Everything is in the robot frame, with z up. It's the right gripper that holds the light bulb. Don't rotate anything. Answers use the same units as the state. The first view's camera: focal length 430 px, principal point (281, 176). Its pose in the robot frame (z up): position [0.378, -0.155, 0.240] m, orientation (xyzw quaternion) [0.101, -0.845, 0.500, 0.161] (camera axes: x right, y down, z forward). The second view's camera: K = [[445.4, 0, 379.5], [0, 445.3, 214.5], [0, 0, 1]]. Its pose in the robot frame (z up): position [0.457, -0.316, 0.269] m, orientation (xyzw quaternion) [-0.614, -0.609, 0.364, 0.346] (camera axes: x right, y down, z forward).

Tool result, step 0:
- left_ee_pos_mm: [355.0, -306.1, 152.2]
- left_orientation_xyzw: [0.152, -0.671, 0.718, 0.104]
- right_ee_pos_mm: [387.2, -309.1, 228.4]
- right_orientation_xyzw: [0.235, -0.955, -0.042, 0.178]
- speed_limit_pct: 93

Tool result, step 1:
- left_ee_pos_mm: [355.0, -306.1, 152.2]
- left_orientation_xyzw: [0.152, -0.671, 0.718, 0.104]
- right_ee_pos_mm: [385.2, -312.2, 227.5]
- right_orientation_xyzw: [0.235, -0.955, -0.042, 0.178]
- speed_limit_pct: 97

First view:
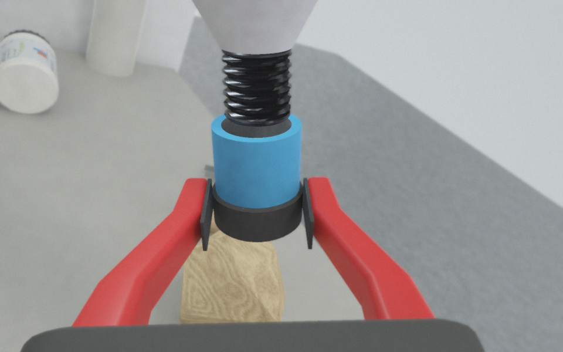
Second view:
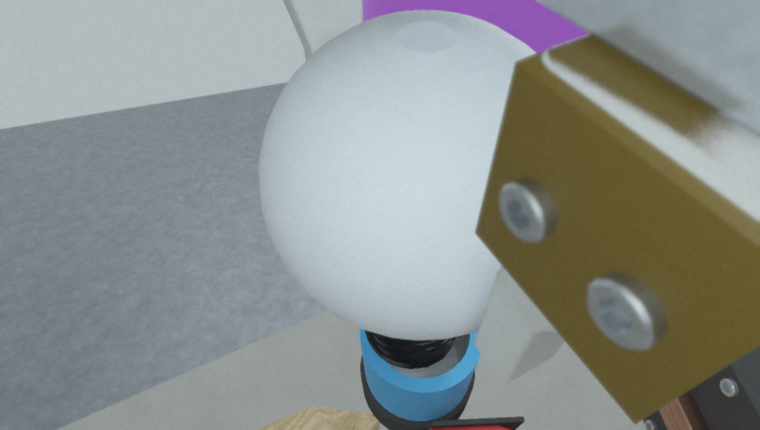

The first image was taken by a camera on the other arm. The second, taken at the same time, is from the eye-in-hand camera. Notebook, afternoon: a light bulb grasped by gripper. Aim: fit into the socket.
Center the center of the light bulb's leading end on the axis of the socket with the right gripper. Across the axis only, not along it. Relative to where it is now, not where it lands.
[0.4, 3.1, -0.1]

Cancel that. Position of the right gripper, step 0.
[387.2, -309.1, 228.4]

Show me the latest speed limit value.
97%

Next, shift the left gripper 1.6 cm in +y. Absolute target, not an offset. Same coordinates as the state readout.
[355.0, -290.1, 152.2]
